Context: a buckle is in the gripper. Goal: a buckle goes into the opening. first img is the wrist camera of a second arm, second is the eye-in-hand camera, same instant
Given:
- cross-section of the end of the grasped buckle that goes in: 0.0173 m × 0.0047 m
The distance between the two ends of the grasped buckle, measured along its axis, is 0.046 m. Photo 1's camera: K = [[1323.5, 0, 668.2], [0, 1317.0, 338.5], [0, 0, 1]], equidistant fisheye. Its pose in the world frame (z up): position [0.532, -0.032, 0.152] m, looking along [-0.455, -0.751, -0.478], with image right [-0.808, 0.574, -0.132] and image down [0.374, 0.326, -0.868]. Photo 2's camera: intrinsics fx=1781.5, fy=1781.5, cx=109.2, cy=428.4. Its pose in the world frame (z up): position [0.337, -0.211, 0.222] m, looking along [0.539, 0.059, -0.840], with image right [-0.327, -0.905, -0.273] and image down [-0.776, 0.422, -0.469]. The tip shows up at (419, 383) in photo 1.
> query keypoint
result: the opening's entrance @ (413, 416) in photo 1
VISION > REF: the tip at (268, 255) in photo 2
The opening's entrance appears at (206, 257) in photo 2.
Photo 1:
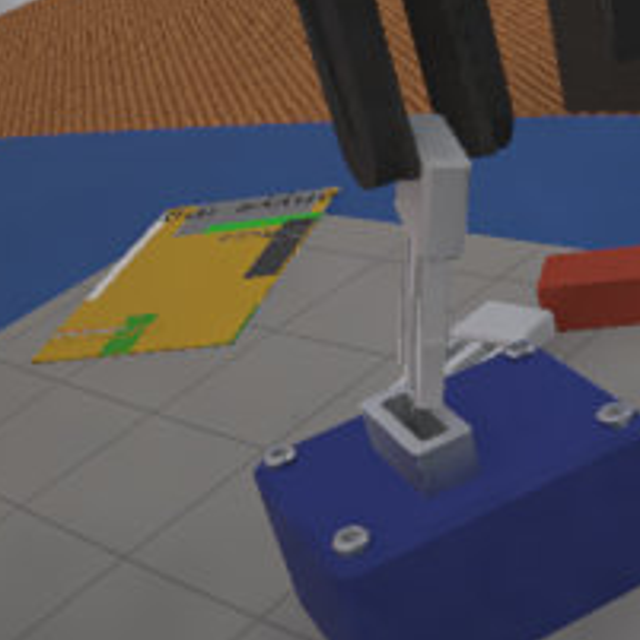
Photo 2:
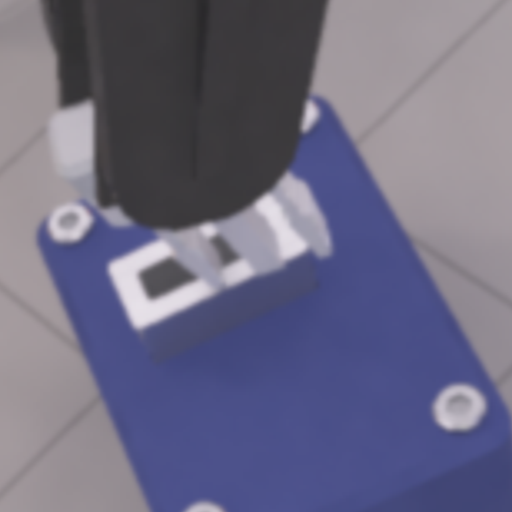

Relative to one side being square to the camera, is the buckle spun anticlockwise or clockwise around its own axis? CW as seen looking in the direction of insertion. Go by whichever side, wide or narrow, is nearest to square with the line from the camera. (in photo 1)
Anticlockwise
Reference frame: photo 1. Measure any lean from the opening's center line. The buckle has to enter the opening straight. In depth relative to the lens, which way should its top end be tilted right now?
Away from the lens
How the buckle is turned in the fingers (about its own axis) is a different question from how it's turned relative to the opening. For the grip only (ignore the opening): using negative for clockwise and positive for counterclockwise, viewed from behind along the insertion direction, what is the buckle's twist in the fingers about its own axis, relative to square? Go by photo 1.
-12°
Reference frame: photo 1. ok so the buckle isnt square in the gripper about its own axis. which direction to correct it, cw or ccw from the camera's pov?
ccw
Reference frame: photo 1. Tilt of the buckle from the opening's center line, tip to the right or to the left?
Left
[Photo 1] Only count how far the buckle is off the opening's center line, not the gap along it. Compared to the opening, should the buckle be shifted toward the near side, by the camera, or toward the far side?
Toward the near side, 8 mm.
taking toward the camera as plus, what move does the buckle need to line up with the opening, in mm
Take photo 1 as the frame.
+8 mm
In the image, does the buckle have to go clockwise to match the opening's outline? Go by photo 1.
No.
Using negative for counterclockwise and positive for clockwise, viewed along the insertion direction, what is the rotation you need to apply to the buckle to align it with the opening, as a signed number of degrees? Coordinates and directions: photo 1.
-14°
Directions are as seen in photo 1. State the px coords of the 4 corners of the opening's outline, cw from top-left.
(378, 402), (405, 390), (451, 429), (422, 442)
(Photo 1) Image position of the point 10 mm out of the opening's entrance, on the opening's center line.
(400, 365)
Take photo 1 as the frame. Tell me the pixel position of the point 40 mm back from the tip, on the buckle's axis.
(432, 173)
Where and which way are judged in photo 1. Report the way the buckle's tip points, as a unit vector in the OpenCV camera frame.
[-0.14, 0.86, 0.49]
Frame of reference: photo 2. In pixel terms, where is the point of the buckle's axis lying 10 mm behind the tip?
(245, 229)
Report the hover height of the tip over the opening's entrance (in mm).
2 mm
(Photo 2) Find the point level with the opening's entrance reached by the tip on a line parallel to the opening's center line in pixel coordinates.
(270, 261)
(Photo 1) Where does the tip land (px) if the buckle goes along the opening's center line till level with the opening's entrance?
(421, 390)
